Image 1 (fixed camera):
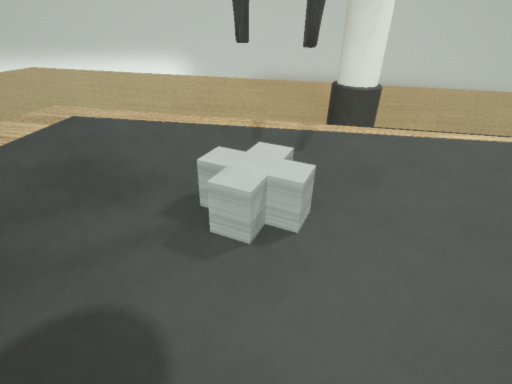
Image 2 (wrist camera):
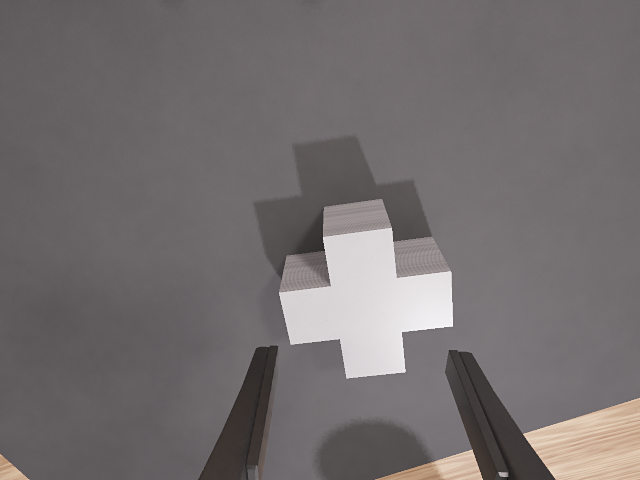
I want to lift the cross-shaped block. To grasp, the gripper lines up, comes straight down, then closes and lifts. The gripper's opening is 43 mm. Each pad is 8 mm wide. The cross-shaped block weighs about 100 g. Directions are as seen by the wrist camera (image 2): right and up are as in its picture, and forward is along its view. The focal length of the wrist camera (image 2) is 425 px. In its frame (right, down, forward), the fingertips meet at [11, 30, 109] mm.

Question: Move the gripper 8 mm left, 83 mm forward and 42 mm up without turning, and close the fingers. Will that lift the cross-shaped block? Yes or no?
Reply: No

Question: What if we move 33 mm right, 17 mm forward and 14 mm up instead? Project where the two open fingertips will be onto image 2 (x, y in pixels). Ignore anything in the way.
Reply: [394, 292] and [539, 296]

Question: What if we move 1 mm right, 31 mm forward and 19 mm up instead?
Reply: [291, 272] and [421, 275]

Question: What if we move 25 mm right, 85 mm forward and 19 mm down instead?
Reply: [351, 346] and [445, 348]

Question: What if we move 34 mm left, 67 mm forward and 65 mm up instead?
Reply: [212, 157] and [315, 158]
